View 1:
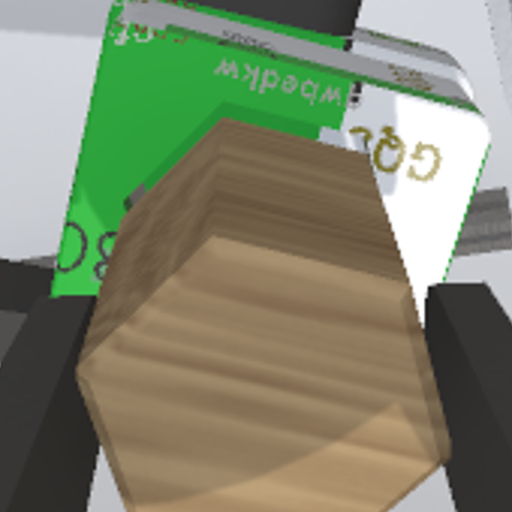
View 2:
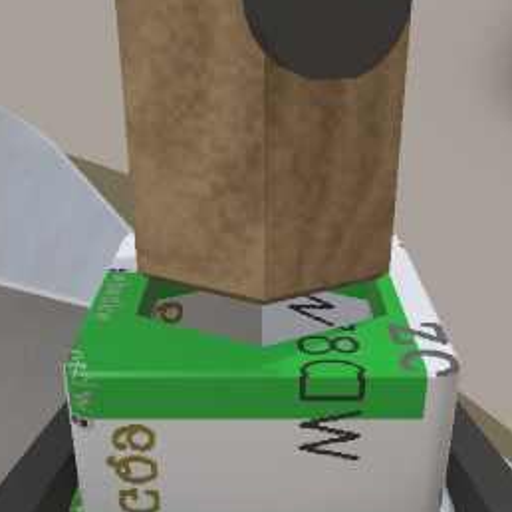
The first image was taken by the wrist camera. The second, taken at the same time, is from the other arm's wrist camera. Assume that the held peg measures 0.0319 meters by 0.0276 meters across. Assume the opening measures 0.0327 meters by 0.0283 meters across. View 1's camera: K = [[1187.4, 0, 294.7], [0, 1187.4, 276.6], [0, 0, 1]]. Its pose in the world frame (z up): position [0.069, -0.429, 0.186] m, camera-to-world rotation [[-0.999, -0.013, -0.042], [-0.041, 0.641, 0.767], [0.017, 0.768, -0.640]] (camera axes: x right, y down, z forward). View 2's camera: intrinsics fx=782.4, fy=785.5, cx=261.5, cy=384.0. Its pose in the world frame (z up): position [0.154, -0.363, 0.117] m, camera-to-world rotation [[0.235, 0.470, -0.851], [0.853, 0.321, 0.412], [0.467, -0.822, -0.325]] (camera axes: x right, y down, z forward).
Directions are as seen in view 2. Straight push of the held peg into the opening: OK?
Yes. It's lined up and straight, so push it straight in.
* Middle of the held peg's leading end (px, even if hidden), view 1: (262, 249)
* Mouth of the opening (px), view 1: (262, 236)
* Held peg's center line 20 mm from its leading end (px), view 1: (264, 320)
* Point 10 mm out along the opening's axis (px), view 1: (263, 267)
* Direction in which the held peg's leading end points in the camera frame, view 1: [-0.03, -0.37, 0.93]
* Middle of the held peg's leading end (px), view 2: (263, 257)
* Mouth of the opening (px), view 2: (261, 287)
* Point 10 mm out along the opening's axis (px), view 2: (261, 205)
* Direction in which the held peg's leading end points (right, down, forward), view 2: [0.00, 0.88, 0.48]
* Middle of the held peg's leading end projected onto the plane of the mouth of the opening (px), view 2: (263, 287)
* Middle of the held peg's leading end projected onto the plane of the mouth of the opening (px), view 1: (262, 237)
